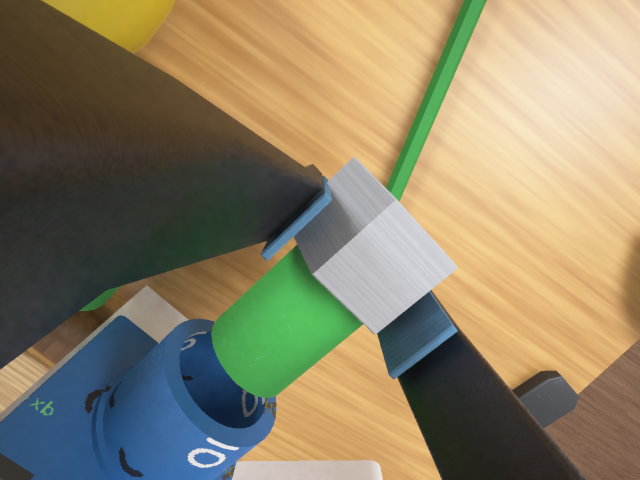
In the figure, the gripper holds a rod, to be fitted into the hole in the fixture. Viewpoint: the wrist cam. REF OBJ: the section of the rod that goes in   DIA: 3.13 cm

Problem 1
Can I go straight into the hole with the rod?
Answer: Yes. It's lined up and straight, so slide it straight in.
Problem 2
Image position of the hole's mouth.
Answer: (225, 375)
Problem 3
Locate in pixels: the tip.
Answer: (250, 353)
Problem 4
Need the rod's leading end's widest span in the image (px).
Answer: 97 px
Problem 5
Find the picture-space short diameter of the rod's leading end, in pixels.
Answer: 54 px
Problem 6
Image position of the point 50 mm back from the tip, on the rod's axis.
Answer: (364, 253)
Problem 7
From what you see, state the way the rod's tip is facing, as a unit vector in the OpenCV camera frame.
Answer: [-0.72, 0.66, 0.20]
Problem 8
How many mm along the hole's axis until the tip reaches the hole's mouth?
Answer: 12 mm
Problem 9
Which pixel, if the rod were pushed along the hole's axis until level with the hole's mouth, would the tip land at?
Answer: (226, 373)
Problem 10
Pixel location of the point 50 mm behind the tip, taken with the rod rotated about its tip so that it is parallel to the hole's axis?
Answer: (364, 253)
